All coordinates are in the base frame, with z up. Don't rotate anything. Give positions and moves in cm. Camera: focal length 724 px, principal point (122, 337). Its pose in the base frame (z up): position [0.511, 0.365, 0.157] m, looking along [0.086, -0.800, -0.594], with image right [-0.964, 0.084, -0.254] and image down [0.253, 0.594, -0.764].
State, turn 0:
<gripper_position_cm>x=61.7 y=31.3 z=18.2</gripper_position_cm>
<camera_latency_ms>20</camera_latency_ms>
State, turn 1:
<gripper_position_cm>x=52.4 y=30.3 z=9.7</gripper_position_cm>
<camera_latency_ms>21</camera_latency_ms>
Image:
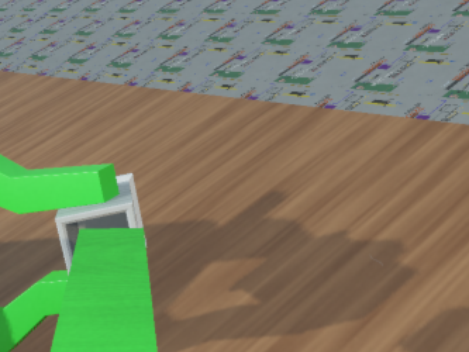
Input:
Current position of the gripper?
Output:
x=52.4 y=30.3 z=9.7
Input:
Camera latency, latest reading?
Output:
21 ms
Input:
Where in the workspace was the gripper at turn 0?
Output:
x=61.7 y=31.3 z=18.2
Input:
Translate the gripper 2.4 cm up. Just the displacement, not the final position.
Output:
x=0.0 y=0.0 z=2.4
